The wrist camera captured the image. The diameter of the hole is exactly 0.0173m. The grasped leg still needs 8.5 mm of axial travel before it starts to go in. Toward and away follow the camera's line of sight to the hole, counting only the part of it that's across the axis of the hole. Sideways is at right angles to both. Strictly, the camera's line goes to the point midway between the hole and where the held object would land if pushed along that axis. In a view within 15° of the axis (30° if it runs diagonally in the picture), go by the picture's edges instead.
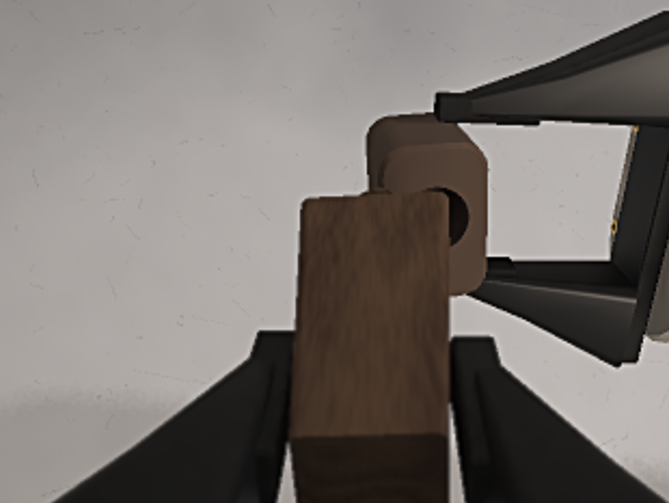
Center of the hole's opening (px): (434,220)
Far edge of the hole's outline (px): (446,249)
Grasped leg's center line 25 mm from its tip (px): (377,265)
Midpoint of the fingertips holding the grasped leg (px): (374,357)
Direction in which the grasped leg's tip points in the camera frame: [0.03, -0.41, 0.91]
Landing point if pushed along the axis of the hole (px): (374,207)

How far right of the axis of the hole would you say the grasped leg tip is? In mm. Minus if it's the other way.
-12.5

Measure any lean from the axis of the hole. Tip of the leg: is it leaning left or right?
Right.

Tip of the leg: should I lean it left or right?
Left.

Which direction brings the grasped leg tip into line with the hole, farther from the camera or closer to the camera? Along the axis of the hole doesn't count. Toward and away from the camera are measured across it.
Farther
